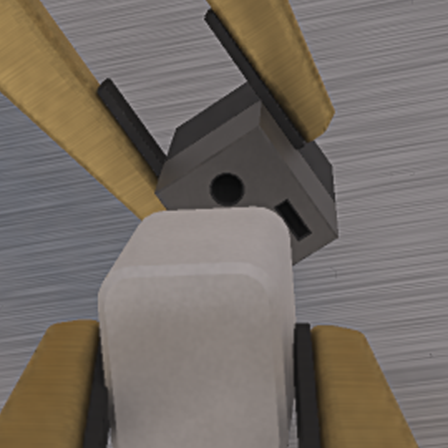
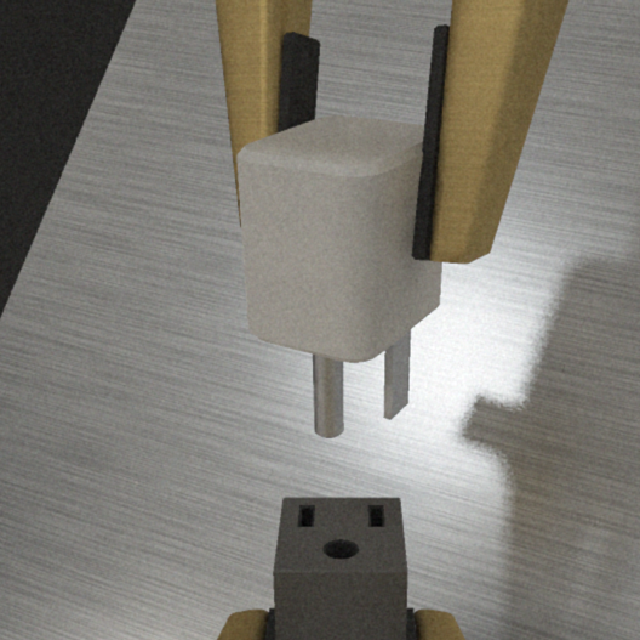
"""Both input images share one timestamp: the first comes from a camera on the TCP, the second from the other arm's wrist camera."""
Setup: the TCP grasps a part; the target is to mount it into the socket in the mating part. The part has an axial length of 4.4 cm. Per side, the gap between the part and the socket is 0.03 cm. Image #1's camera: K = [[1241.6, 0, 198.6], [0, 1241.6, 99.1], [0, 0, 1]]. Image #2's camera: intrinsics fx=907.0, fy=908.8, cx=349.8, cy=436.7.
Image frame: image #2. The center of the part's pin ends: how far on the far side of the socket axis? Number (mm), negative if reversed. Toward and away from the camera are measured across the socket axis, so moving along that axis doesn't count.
-1.4

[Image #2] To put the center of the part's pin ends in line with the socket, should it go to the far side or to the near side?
Far side

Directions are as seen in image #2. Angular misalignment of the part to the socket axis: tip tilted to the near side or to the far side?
Far side

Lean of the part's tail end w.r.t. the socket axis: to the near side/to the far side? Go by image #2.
Near side

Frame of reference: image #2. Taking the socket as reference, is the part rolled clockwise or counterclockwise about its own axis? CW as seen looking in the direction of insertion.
Clockwise

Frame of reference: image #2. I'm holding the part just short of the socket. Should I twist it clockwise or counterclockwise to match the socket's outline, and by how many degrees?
Counterclockwise, 30 degrees.

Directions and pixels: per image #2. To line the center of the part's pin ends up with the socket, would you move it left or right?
Left
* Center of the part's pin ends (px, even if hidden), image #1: [229, 263]
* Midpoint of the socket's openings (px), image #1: [246, 216]
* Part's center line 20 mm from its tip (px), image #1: [214, 306]
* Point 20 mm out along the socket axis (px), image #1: [241, 259]
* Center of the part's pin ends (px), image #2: [347, 416]
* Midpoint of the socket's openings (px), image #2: [341, 530]
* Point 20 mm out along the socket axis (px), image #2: [340, 428]
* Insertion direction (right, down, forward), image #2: [0.00, 0.90, 0.44]
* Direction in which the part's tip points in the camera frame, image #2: [0.00, 0.86, 0.52]
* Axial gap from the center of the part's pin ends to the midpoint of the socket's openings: 22.8 mm
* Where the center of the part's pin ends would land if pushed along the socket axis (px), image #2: [347, 535]
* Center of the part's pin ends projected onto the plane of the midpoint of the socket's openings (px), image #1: [236, 213]

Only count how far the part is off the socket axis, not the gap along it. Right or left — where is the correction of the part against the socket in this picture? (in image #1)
Right

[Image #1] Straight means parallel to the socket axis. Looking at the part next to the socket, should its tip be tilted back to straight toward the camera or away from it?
Its tip should be tilted back toward the camera.

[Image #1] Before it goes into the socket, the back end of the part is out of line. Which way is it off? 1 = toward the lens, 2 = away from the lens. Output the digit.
1
